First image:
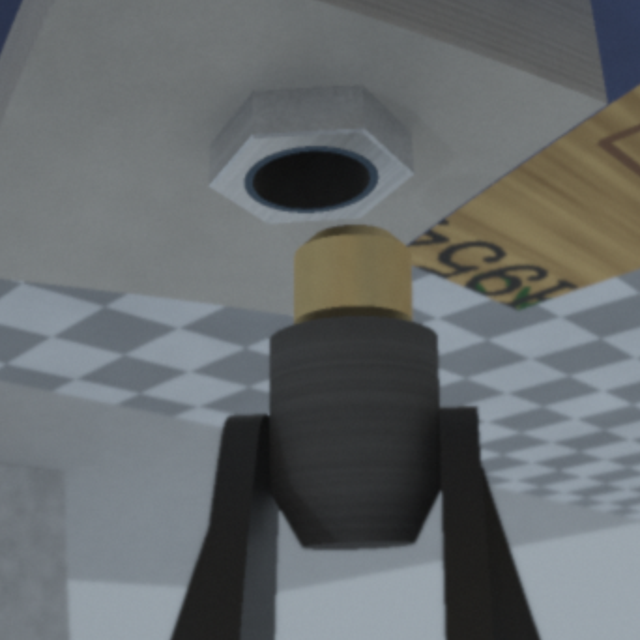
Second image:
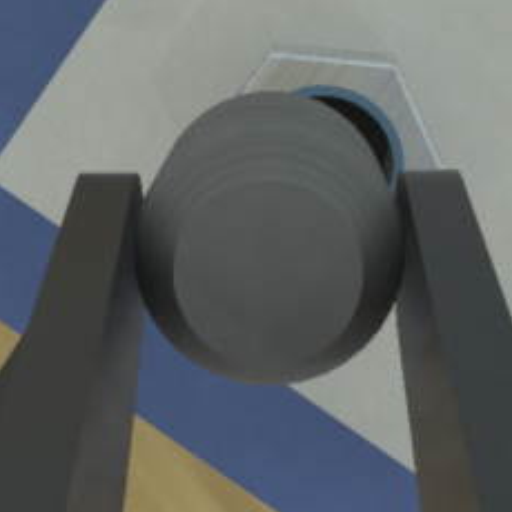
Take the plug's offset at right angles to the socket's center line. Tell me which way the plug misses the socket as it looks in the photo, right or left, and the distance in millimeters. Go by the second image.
Left, 5.2 millimeters
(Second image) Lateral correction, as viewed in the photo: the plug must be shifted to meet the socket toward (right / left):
Right
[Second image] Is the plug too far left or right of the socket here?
left
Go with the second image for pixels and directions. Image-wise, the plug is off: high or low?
High
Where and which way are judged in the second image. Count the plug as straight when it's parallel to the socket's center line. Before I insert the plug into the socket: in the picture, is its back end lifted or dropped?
Lifted
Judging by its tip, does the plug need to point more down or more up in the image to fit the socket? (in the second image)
up
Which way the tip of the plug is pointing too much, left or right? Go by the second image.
It points too much to the left.
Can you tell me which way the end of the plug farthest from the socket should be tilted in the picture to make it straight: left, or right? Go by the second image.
Left
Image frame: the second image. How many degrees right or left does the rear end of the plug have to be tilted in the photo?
3° left.
